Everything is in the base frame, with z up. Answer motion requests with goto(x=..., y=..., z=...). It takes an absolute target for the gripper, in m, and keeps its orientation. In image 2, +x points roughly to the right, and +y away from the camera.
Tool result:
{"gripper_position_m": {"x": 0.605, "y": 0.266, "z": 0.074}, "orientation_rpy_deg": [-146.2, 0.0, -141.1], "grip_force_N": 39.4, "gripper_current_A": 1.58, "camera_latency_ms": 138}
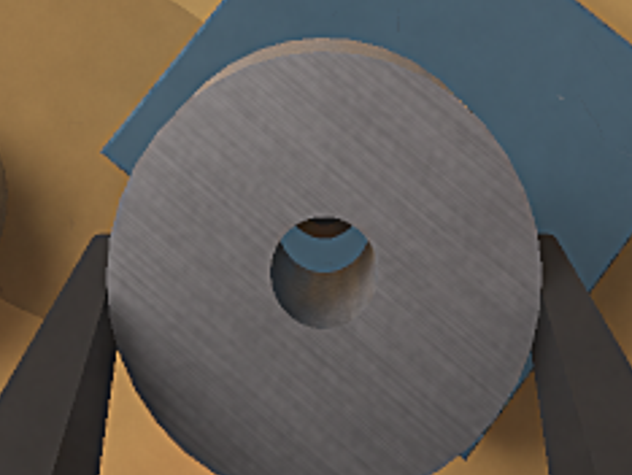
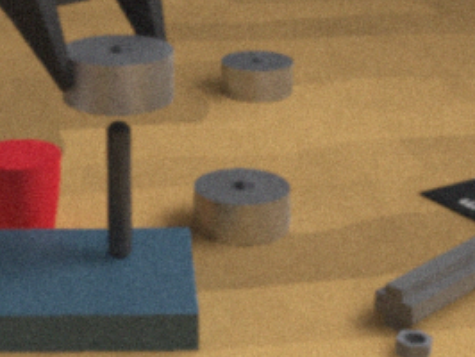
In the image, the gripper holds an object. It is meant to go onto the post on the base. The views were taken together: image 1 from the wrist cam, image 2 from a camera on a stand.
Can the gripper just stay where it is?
goto(x=0.605, y=0.266, z=0.074)
